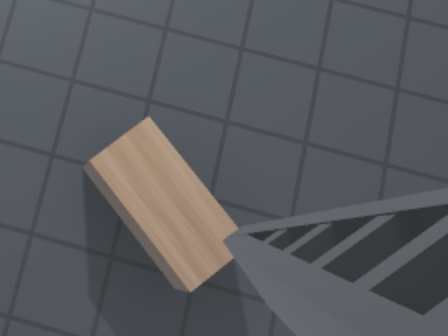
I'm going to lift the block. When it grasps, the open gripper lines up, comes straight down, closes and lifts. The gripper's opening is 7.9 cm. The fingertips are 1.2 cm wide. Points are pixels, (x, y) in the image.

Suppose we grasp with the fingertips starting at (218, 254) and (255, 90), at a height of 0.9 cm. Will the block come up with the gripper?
No
